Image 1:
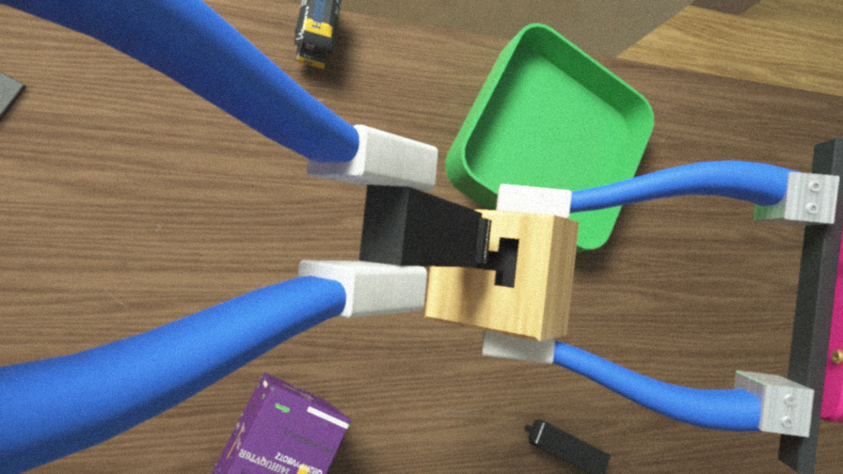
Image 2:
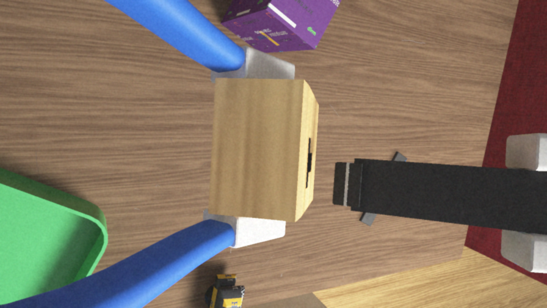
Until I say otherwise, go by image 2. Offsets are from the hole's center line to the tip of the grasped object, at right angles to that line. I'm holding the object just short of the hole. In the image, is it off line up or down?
down
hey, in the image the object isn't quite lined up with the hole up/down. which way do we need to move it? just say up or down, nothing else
up
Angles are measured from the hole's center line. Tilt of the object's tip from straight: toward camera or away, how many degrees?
Away, 11°
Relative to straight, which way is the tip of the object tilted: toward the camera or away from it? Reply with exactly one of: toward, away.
away
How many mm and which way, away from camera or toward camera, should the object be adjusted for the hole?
5.8 mm toward the camera.
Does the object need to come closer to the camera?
Yes.
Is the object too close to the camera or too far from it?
Too far
